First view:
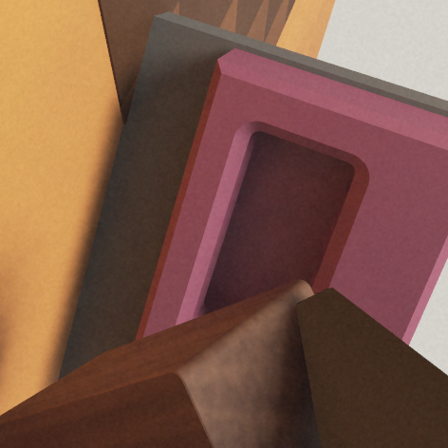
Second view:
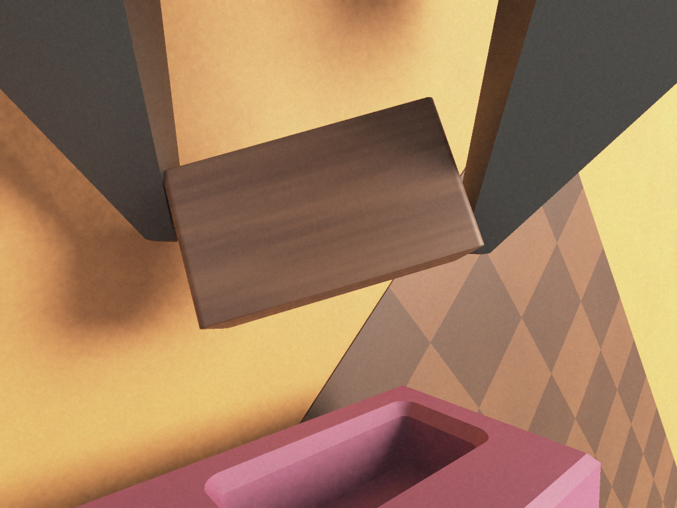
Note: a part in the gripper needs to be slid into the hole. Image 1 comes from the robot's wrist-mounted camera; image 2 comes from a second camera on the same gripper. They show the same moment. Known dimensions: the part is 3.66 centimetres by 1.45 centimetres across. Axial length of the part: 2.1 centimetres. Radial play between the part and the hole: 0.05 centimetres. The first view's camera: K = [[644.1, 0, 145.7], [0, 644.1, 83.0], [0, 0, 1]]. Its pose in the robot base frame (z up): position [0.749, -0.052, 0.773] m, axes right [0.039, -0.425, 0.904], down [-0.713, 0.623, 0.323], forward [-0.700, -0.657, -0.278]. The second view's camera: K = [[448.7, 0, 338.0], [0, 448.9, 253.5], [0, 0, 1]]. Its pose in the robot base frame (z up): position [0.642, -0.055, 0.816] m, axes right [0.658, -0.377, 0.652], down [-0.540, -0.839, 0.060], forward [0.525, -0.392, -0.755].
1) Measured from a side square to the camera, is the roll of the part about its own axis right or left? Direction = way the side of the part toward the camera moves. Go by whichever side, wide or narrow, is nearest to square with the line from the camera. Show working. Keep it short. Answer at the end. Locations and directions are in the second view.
Across its leading end, its midline runs from (214, 329) to (469, 253)
Square to the camera, that would run from (215, 329) to (470, 252)
So it's rolled about 2° right
Answer: Right
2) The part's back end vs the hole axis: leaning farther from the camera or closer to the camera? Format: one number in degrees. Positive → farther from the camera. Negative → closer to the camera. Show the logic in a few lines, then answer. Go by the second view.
If it were straight, the part would be seen about 81° from end-on
It's seen about 94° from end-on
Its back end leans 94 - 81 = 13° farther from the camera, so its leading end points closer to the camera
Answer: 13
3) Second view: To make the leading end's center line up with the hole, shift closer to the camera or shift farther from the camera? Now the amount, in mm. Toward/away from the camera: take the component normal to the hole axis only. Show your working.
The second view: leading end at (343, 290), hole at (360, 456)
The first view: leading end at (215, 381), hole at (263, 263)
Let g be the gap along the axis, d the offset away from the second view's camera, and s the offset to the right in the second view
s ≈ -2.4 mm
In the second view it looks 20.7 mm out along the axis: 0.87 g + 0.48 d + 0.01 s = 20.7
In the first view it looks 14.5 mm out along the axis: 0.48 g - 0.56 d - 0.68 s = 14.5
Solving: g = 24.8 mm, d = -1.7 mm
Answer: 1.7 mm farther
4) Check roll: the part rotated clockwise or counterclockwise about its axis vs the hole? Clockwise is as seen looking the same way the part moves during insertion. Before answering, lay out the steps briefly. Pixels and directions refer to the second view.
Across its leading end, its midline runs from (214, 329) to (469, 253)
Matched to the hole, that would run from (221, 319) to (426, 271)
So it's rolled about 39° clockwise
Answer: Clockwise
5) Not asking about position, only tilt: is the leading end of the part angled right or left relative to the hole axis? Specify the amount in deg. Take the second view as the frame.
17° right
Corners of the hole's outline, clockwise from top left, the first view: (250, 131), (357, 170), (275, 386), (182, 342)
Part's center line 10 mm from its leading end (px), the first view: (159, 425)
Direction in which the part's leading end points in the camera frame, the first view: [0.66, -0.12, 0.74]
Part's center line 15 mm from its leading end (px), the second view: (313, 189)
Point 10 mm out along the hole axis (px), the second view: (360, 389)
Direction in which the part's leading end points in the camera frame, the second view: [0.28, 0.95, -0.15]
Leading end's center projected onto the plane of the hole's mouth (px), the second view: (344, 463)
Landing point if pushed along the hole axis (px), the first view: (256, 280)
